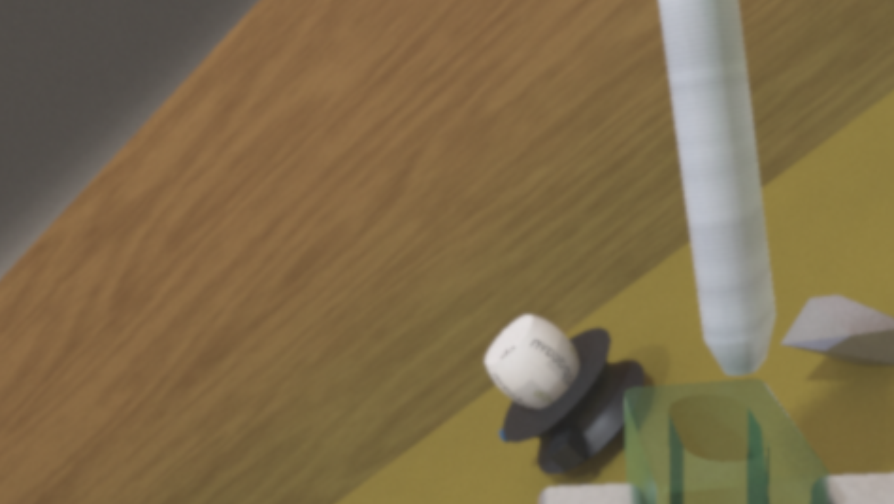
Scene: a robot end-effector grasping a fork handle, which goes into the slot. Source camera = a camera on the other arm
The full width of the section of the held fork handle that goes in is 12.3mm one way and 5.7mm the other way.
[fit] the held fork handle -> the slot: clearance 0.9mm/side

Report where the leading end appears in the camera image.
(745, 364)
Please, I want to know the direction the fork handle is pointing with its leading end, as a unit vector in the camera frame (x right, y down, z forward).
[0.15, 0.97, 0.19]
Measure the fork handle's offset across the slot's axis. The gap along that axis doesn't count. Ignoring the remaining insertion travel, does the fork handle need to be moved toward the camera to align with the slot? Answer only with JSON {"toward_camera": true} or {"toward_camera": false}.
{"toward_camera": true}
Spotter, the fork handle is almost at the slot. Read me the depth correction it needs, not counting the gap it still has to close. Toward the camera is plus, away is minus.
+13.8 mm
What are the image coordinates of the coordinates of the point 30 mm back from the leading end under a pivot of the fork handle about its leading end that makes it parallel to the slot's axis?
(749, 67)
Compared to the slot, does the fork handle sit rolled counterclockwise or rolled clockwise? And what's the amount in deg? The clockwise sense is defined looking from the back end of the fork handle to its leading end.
Clockwise, 29°
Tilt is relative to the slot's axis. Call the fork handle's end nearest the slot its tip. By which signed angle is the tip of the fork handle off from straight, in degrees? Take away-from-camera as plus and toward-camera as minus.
-5°
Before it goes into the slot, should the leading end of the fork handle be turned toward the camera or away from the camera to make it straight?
away
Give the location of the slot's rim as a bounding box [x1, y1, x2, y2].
[668, 394, 768, 461]
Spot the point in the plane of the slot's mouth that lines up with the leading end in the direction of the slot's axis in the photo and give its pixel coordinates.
(745, 368)
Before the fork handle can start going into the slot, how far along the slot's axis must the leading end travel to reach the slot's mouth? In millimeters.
0.5 mm
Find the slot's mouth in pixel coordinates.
(717, 425)
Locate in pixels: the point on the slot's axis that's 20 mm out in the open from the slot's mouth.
(718, 208)
